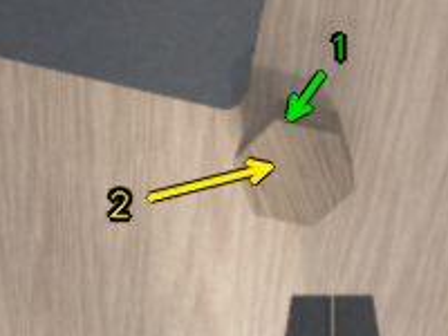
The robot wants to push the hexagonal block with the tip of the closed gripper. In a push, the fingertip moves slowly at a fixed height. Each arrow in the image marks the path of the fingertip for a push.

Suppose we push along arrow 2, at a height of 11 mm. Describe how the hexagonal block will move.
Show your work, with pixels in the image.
The push goes from [151, 197] to [269, 167].
In the image, it goes mostly right.
The center of mass is at [296, 162].
The push's line passes through the center of mass.
Pushing right, through the center of mass, slides it with almost no turn.
Answer: It slides along with almost no turn.
